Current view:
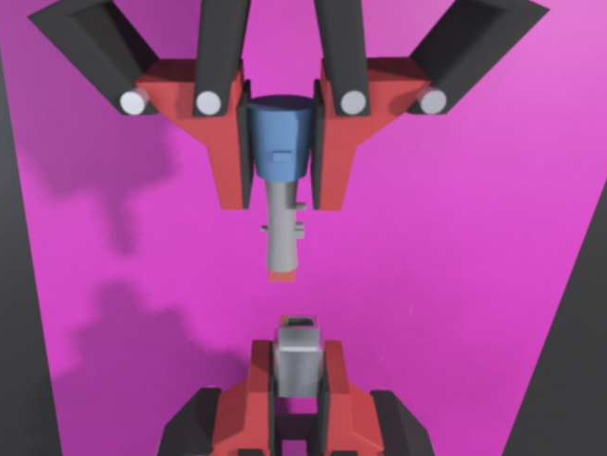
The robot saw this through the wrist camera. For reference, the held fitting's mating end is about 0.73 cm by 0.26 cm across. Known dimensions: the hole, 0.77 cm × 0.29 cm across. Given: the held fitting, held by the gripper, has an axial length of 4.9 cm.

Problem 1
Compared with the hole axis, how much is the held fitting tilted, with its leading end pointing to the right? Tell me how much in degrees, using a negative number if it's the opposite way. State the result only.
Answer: 0
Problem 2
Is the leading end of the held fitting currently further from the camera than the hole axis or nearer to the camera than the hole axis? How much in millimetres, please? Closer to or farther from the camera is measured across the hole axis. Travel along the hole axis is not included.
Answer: 10 mm further
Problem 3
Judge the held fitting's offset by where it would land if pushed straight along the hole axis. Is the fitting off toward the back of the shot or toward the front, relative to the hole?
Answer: Toward the back
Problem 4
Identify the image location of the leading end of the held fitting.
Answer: (281, 279)
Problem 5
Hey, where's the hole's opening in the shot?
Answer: (298, 321)
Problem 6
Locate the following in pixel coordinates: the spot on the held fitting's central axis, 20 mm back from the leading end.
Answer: (281, 216)
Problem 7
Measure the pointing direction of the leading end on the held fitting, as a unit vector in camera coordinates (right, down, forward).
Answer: [0.02, 0.88, 0.47]
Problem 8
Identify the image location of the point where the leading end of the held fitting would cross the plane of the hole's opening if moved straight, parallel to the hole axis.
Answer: (281, 295)
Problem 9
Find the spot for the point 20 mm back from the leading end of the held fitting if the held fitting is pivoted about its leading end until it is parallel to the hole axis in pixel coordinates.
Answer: (281, 216)
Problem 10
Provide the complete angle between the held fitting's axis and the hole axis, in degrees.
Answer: 0
